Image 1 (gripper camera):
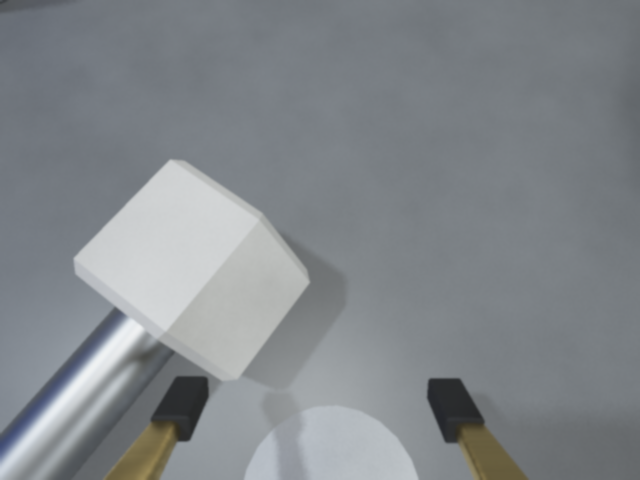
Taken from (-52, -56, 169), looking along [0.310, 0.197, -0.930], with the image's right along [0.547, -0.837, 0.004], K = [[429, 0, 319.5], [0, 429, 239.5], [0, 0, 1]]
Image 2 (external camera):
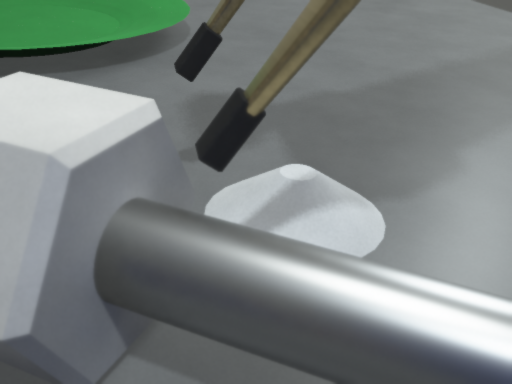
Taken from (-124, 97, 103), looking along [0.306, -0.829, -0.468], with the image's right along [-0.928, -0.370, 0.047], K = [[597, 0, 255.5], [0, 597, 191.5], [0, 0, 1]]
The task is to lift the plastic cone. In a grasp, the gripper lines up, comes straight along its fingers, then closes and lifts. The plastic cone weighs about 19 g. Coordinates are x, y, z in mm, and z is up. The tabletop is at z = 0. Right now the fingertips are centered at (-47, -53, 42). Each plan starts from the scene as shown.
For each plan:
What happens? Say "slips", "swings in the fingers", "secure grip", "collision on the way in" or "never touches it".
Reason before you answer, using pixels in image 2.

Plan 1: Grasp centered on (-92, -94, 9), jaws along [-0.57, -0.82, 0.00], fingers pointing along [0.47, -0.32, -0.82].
Open fingertips: (290, 203) and (418, 165)
Their height above the table: 9 mm
Way in: a finger hits the plastic cone at (300, 201).
Answer: collision on the way in

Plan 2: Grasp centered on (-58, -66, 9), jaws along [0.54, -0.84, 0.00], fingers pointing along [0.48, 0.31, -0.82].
Open fingertips: (227, 156) and (259, 243)
Their height above the table: 9 mm
Way in: clear.
The fingers overlap it by 3 mm from their tips.
They meet a corner or a slope.
That's too steep for friction to hold.
Answer: slips
